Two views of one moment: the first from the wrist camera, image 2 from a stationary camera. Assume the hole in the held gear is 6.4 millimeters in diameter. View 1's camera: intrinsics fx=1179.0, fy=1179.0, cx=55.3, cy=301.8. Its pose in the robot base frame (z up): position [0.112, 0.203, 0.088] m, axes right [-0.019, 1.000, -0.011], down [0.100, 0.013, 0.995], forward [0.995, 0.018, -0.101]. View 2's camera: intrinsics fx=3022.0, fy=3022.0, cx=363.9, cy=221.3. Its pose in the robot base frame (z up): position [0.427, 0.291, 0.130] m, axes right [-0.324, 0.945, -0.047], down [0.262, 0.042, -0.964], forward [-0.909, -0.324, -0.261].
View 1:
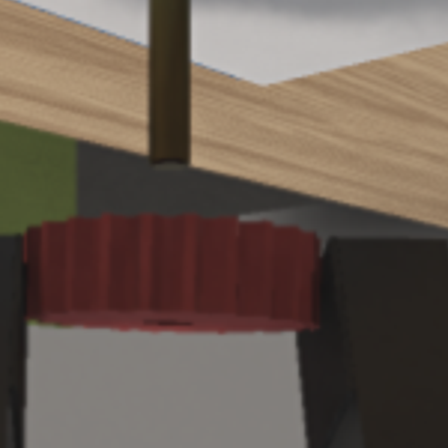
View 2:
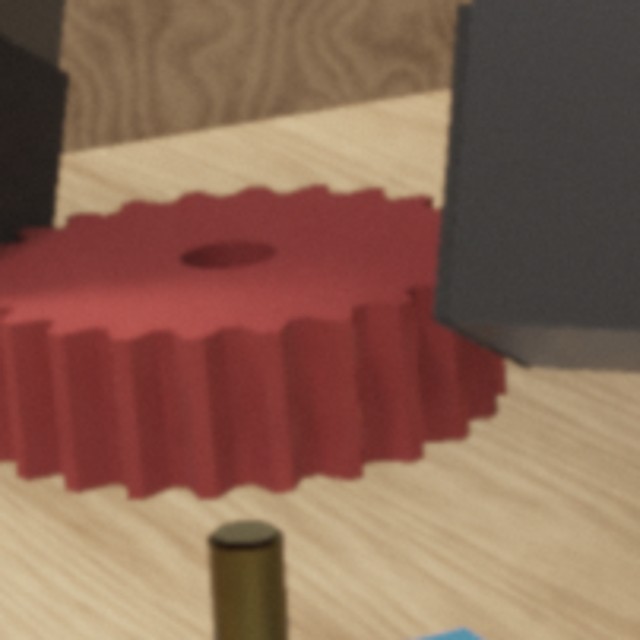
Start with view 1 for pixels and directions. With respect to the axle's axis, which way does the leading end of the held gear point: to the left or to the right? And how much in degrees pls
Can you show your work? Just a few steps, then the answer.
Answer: Leading end at (170, 237)
10 mm back along its center line: (168, 320)
If it were straight, that would be at (170, 320)
The difference has a component of 2.3 px to the left
At about 8.46 px/mm, that's 2.3 / 8.46 = 0.3 mm
Its rear end leans asin(0.3 / 10) = 2° that way, so its leading end points to the right
Answer: Right, 2°

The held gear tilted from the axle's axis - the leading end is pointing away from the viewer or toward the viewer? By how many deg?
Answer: Toward, 1°
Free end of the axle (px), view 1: (169, 167)
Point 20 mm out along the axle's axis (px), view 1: (169, 332)
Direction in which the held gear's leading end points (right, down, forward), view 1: [0.04, -1.00, 0.09]
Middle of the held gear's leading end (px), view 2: (241, 404)
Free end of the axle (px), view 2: (244, 530)
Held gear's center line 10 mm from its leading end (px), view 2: (228, 259)
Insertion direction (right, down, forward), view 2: [0.05, 0.96, 0.26]
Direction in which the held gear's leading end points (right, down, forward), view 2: [0.08, 0.96, 0.27]
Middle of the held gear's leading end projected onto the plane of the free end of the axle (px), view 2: (249, 527)
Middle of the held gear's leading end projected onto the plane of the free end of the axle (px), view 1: (170, 166)

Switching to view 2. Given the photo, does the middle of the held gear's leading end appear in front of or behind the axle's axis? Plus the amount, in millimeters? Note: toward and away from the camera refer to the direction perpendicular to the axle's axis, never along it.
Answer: Behind, 0.4 mm

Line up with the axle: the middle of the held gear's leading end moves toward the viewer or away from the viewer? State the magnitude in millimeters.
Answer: Toward, 0.4 mm
